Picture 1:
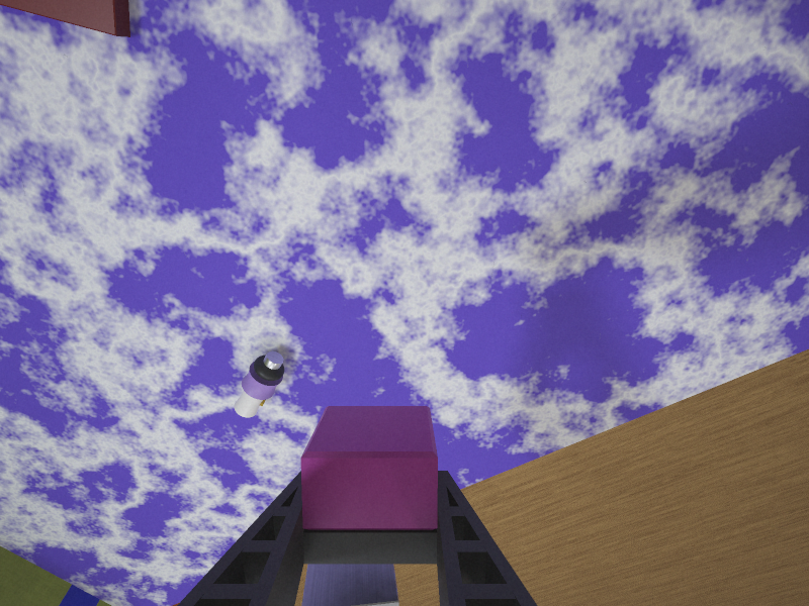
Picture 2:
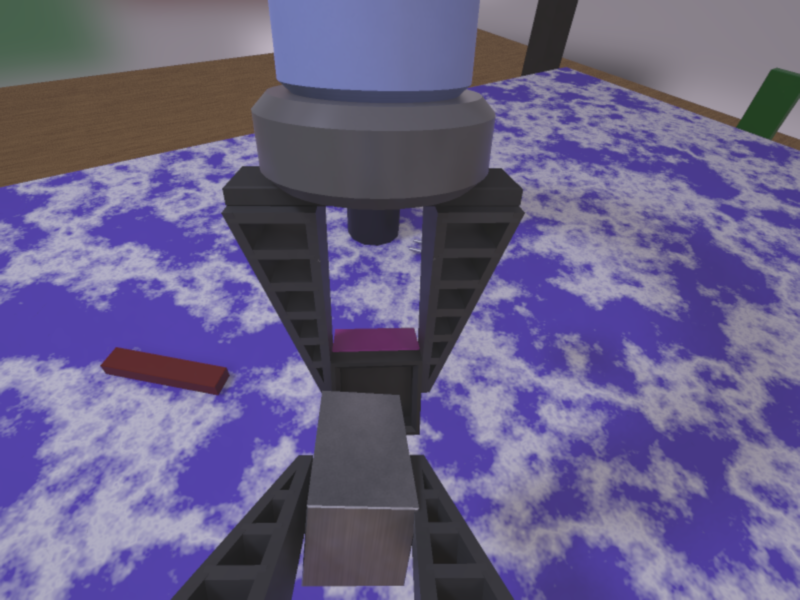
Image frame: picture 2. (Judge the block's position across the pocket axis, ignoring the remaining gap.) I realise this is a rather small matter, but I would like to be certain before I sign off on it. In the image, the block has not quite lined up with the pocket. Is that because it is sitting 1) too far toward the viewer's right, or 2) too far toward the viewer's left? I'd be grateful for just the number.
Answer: 2
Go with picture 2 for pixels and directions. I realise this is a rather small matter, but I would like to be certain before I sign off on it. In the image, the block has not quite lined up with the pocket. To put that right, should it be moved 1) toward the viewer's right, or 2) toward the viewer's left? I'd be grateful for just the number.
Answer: 1
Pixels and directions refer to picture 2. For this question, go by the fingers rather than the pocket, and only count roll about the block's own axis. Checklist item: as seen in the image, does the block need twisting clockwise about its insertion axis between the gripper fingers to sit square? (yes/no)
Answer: No
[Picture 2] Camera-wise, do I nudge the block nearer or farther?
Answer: farther
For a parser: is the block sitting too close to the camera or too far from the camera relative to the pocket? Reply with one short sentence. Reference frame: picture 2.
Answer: It is too close to the camera.
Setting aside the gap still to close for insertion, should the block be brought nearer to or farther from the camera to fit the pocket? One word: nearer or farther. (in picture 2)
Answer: farther
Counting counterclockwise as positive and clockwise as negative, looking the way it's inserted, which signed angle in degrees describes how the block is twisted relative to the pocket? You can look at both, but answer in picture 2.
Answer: -7°
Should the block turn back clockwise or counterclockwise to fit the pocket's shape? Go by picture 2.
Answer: counterclockwise
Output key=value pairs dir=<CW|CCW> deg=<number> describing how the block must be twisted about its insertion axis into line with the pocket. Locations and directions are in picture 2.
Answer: dir=CCW deg=7
